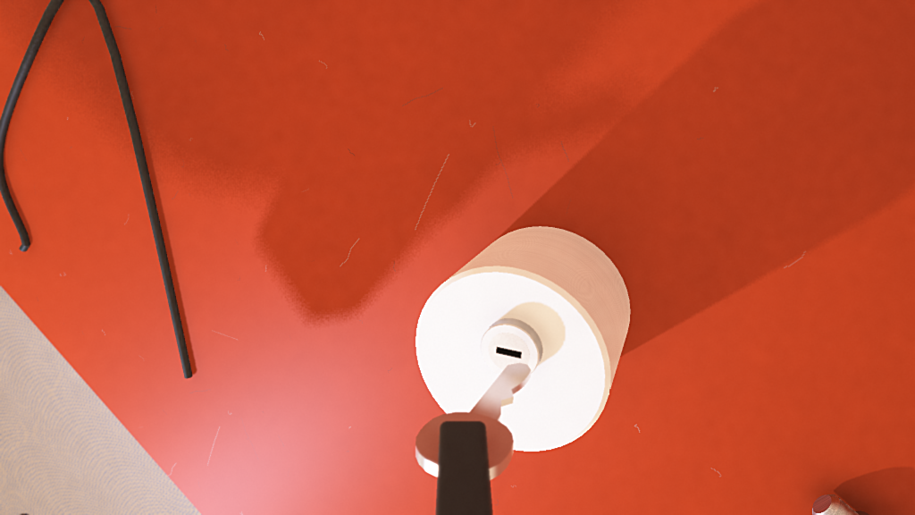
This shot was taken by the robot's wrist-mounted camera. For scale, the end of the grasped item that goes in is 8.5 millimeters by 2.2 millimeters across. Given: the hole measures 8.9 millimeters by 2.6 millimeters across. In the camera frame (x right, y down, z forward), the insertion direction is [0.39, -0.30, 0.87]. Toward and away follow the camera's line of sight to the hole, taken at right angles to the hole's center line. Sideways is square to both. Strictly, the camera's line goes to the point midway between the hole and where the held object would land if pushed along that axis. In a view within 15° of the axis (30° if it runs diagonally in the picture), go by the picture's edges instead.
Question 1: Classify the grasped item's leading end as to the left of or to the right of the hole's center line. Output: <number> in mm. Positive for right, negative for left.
6

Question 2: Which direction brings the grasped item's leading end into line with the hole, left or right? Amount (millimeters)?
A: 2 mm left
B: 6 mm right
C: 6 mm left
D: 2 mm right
C

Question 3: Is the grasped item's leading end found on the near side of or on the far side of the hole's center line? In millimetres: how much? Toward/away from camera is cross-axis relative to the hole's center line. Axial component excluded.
near side, 3 mm

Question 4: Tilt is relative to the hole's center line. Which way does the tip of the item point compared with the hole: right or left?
Right

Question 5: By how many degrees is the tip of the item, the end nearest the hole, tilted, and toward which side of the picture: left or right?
3° to the right
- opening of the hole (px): (508, 352)
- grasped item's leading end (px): (523, 366)
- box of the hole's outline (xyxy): [495, 346, 521, 358]
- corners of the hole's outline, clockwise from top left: (496, 346), (521, 351), (521, 358), (495, 353)
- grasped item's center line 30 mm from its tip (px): (487, 414)
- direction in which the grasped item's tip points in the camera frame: [0.43, -0.26, 0.87]
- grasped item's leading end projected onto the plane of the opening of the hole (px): (529, 356)
